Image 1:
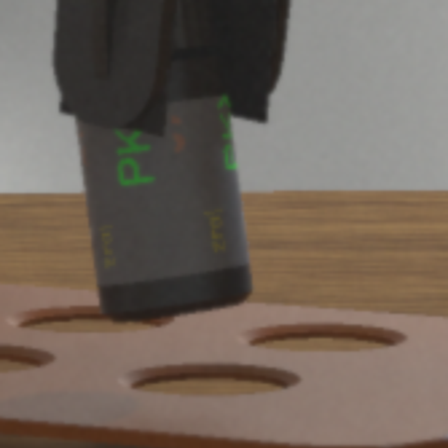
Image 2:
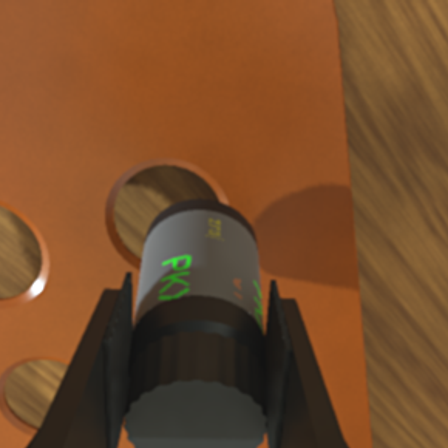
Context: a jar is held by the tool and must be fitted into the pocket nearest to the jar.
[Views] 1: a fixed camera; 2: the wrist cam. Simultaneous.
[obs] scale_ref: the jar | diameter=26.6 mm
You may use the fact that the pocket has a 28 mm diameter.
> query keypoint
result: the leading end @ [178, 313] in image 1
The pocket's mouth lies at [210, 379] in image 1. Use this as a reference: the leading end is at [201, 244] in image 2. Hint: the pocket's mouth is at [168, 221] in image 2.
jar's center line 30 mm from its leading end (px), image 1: [156, 140]
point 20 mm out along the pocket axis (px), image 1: [212, 265]
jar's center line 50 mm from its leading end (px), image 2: [197, 399]
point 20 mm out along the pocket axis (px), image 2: [163, 254]
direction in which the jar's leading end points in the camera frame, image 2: [-0.03, -0.71, 0.70]
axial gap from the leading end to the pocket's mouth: 12.7 mm
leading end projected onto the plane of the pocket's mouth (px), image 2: [202, 223]
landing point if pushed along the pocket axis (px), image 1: [177, 386]

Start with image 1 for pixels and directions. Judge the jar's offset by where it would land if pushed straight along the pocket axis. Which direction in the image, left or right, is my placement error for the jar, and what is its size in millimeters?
Left, 5.6 mm

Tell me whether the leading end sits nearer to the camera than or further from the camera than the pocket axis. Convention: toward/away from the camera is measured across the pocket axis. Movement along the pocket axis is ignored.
nearer

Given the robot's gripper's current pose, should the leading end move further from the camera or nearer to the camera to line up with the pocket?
further

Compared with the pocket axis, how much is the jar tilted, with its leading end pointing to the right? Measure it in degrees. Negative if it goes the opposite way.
9

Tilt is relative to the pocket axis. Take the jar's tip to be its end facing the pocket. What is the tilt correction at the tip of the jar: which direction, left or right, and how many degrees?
Left, 9°

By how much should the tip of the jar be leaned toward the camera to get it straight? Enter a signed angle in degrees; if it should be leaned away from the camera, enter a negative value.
-7°

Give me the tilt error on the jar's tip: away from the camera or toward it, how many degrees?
Toward the camera, 7°

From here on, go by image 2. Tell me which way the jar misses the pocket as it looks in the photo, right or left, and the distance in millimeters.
Right, 8.6 millimeters

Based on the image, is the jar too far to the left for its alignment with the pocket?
No
